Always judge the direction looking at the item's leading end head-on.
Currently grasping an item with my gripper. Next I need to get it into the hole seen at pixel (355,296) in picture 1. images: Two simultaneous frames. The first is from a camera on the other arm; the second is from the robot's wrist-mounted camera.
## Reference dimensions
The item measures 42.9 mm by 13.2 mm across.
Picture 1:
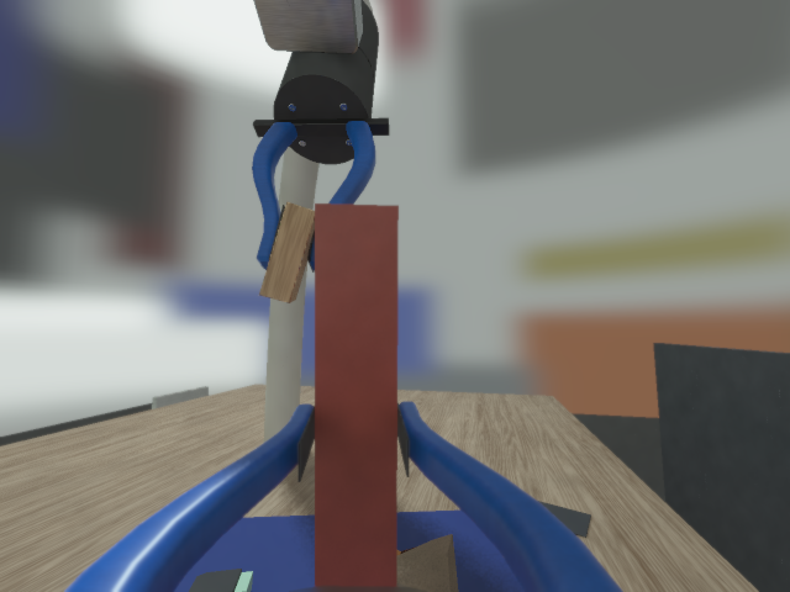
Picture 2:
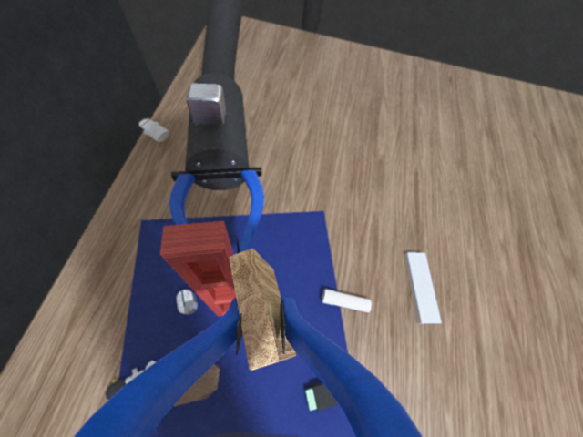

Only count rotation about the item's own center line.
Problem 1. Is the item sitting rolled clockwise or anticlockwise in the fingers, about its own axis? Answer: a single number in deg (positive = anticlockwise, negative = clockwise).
-15.8
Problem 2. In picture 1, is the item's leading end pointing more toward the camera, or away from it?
toward
